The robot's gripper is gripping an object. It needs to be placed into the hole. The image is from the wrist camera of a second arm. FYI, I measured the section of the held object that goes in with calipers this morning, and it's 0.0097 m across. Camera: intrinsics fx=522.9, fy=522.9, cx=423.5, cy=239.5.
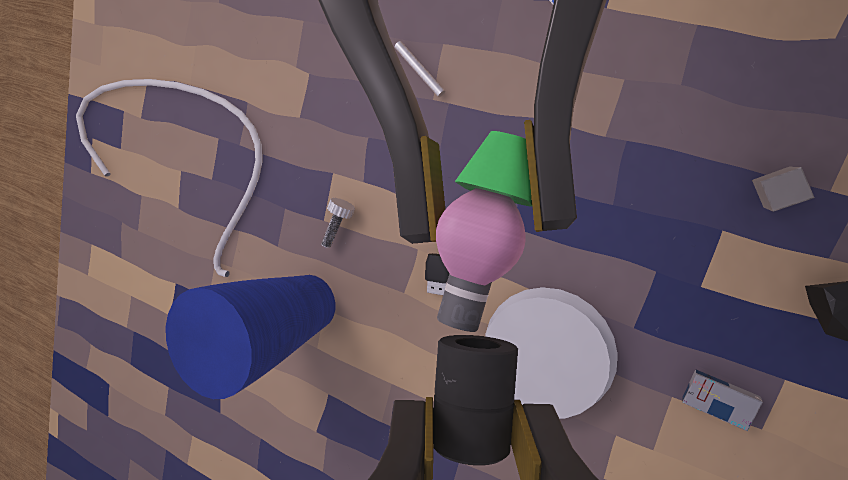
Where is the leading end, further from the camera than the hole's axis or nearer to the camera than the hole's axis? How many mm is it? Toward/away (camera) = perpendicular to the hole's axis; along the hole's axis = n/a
Further, 0.9 mm
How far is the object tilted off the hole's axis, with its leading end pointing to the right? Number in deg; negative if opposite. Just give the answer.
-12
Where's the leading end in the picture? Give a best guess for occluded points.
(456, 324)
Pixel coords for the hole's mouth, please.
(478, 343)
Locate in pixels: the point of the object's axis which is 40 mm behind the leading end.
(506, 153)
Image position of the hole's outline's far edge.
(477, 338)
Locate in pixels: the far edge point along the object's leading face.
(457, 321)
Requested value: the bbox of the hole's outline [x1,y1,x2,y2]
[456, 338, 500, 348]
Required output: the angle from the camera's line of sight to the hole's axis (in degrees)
78°
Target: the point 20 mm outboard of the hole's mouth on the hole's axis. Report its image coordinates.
(484, 254)
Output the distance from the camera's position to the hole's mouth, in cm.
12.0 cm
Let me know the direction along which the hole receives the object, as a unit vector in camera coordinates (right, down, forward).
[-0.07, 1.00, 0.02]
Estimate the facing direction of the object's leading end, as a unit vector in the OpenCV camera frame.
[-0.27, 0.96, 0.05]
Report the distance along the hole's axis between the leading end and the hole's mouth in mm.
3.5 mm
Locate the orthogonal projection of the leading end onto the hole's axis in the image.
(479, 327)
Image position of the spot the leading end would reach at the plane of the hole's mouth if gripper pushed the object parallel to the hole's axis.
(455, 340)
